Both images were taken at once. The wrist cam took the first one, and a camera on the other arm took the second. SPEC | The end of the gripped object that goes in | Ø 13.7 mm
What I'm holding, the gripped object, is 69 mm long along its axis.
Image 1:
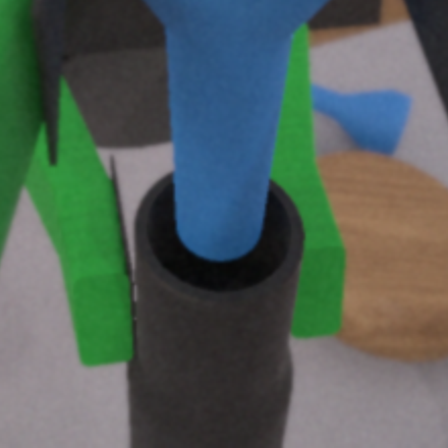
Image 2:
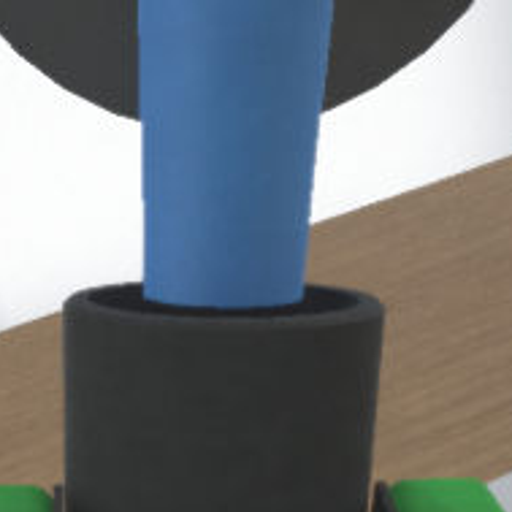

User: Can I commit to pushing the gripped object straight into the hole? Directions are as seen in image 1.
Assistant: Yes. It's lined up and straight, so guide it straight in.
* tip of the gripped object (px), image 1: (218, 223)
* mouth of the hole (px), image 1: (218, 226)
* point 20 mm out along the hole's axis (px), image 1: (225, 124)
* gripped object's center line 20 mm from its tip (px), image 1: (224, 120)
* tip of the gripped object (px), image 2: (222, 295)
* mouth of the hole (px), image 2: (222, 297)
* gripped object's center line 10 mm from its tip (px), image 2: (229, 140)
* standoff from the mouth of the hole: 0 mm
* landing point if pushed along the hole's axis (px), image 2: (222, 298)
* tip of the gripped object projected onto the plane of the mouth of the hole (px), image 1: (218, 224)
